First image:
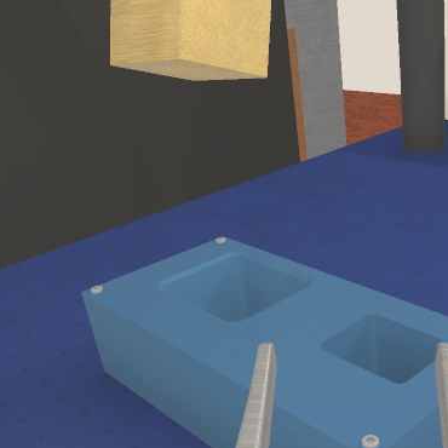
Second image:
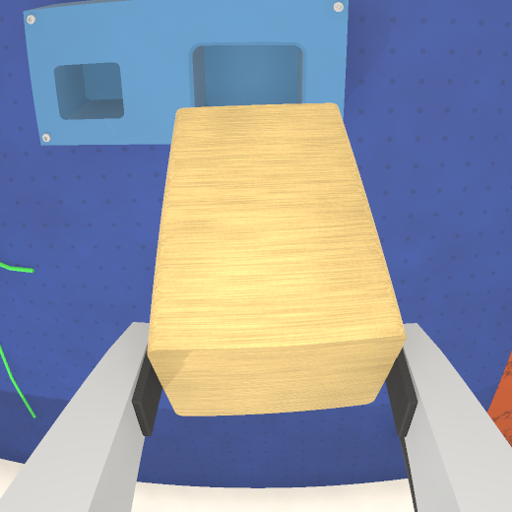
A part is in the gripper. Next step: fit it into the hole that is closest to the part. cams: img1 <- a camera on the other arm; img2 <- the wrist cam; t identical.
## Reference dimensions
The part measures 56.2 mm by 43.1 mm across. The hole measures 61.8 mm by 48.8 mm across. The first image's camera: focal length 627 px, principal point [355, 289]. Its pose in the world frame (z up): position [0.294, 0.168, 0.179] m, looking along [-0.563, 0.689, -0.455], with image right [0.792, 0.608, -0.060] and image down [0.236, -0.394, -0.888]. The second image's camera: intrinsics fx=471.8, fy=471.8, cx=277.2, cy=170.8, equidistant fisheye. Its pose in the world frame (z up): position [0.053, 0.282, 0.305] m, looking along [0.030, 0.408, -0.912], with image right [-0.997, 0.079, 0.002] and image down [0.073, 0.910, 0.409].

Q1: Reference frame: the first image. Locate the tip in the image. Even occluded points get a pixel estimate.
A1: [188, 71]
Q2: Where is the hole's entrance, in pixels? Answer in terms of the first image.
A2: [235, 282]
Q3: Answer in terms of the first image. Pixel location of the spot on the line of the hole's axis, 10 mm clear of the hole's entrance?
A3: [232, 263]
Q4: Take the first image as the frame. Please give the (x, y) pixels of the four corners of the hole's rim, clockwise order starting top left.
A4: [157, 284], [235, 251], [315, 280], [234, 321]
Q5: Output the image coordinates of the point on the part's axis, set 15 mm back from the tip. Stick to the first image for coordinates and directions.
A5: [189, 34]
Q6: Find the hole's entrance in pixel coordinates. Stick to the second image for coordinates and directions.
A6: [247, 88]
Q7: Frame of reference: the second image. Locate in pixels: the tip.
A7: [258, 153]
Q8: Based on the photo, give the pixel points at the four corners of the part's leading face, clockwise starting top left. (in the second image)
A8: [175, 108], [339, 102], [328, 192], [188, 198]
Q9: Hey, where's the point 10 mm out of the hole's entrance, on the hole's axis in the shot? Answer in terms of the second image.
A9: [246, 92]
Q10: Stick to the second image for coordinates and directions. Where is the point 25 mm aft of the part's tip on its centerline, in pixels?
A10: [261, 202]
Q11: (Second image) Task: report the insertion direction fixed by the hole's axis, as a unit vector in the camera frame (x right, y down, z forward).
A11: [0.00, -0.41, 0.91]
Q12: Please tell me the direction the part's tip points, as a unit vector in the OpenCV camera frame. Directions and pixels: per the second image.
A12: [-0.08, -0.66, 0.74]
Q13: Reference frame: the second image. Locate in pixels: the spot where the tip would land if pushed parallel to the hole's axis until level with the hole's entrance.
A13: [264, 88]
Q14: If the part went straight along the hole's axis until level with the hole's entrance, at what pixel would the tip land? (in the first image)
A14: [223, 277]
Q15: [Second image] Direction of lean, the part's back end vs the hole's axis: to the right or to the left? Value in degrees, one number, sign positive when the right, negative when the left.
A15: 4
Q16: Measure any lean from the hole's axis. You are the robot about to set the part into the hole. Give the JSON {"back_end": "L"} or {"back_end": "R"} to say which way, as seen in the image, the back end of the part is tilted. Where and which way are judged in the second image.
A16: {"back_end": "R"}
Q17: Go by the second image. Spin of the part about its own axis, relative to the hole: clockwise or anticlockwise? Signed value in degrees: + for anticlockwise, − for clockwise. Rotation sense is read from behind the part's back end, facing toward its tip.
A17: 0
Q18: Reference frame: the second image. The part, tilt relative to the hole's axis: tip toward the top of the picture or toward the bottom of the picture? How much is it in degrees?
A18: 17° up
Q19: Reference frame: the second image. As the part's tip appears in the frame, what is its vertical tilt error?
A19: Tip tilted up
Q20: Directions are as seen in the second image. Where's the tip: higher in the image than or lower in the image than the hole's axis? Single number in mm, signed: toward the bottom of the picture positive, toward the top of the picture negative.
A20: 0.2
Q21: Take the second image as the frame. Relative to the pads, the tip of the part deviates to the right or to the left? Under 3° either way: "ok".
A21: Left
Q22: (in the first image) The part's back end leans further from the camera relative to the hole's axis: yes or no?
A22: Yes
